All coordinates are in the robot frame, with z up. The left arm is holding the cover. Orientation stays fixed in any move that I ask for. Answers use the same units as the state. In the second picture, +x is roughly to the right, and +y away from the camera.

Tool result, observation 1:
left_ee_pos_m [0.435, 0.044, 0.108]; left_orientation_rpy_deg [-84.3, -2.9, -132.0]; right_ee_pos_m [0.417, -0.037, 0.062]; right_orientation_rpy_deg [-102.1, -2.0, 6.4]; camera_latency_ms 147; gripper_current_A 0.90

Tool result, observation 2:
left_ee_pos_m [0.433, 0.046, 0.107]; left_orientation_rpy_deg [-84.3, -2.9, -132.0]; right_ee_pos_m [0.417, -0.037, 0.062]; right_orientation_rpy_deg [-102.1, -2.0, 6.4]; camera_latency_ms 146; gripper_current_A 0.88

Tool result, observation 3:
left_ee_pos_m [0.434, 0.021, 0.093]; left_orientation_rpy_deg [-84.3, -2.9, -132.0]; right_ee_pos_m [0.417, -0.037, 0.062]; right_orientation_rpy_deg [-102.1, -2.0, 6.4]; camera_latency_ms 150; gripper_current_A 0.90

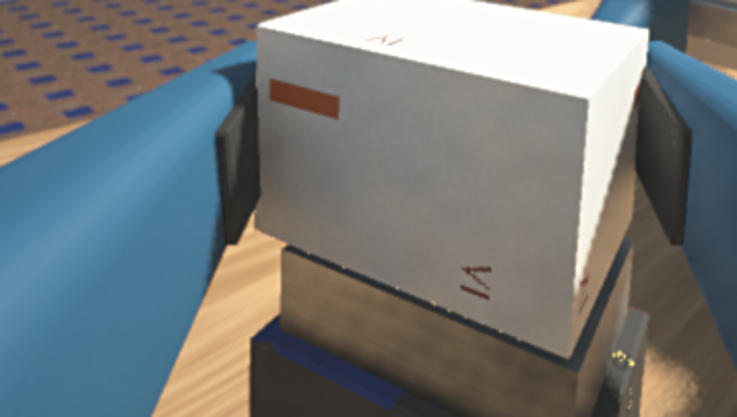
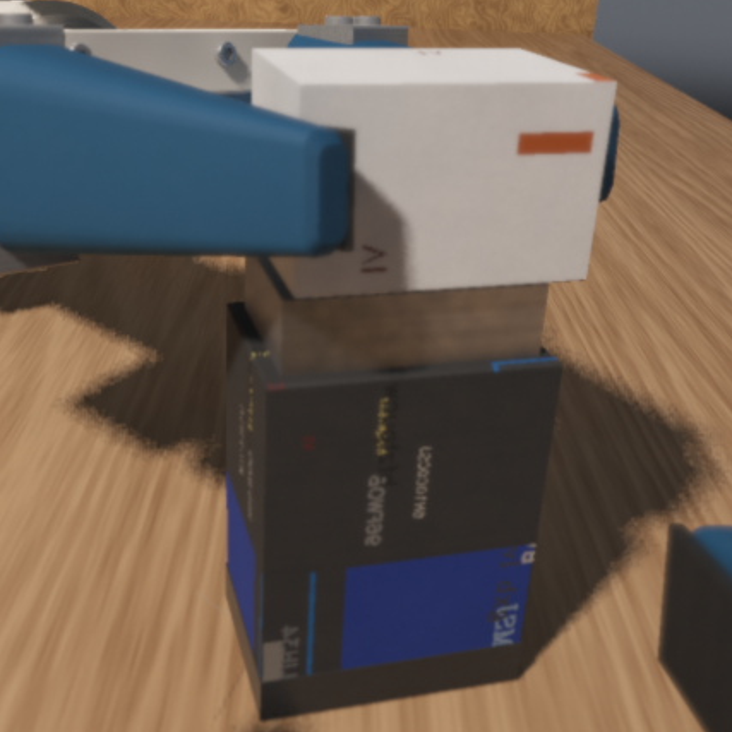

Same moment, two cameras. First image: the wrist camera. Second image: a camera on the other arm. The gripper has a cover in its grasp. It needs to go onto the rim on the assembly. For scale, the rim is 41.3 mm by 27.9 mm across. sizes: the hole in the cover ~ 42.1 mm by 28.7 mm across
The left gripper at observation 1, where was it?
[0.435, 0.044, 0.108]
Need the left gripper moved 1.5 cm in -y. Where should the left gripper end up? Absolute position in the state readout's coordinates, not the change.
[0.434, 0.006, 0.093]
